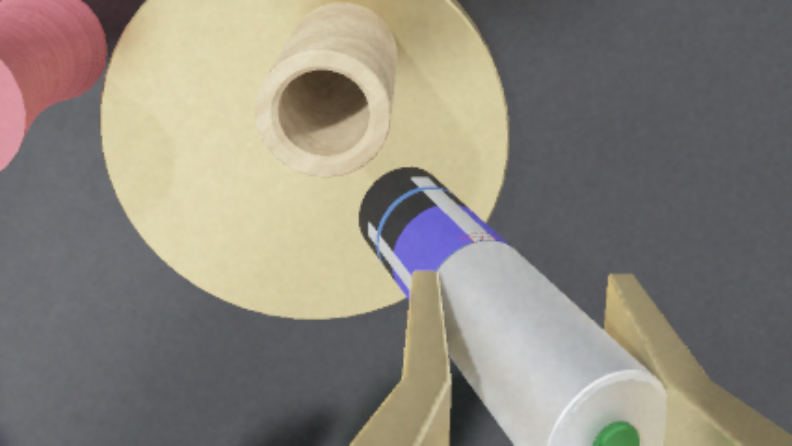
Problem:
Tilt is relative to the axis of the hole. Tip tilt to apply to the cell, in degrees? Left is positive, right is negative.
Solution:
-23°

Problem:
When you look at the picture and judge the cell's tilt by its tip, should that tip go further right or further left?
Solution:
The tip should go further right.

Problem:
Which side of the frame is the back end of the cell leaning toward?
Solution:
Right

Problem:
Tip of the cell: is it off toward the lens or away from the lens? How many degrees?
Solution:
Away from the lens, 8°

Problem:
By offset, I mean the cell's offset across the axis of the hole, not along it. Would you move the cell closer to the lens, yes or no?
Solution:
Yes

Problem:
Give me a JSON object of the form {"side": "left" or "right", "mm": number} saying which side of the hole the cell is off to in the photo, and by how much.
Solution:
{"side": "right", "mm": 18.9}

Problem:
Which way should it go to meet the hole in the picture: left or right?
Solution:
Left

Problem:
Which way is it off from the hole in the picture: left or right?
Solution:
Right
